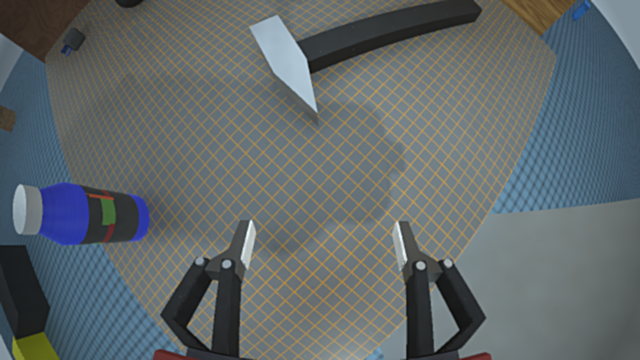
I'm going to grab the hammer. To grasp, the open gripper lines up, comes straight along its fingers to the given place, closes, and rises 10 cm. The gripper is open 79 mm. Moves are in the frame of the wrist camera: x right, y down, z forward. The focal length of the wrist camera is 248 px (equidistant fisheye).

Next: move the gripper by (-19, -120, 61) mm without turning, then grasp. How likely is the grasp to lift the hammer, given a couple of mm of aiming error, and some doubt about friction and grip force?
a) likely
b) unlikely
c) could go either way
a

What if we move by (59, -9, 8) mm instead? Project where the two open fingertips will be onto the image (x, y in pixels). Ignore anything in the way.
(357, 210) and (472, 207)
